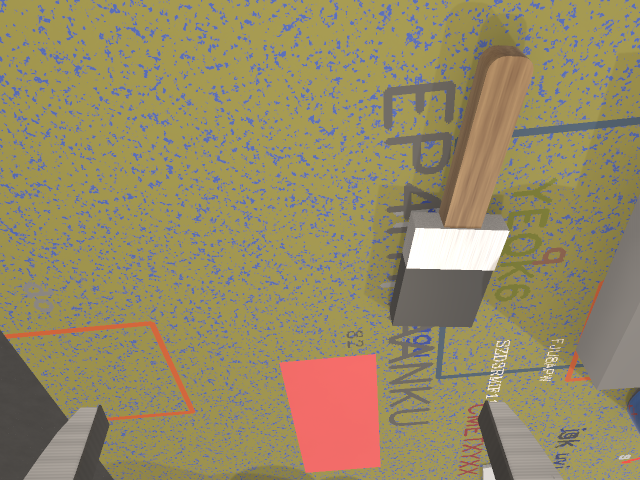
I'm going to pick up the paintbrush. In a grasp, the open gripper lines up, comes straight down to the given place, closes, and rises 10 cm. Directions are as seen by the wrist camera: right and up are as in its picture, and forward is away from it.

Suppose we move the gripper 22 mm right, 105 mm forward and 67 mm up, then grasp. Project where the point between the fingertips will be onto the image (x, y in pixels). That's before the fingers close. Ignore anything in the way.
(354, 189)

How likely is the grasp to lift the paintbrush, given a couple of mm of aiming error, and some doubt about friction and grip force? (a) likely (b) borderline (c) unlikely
c

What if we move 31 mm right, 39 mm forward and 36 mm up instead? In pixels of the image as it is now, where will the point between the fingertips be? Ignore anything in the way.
(395, 264)

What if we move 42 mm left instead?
(132, 412)
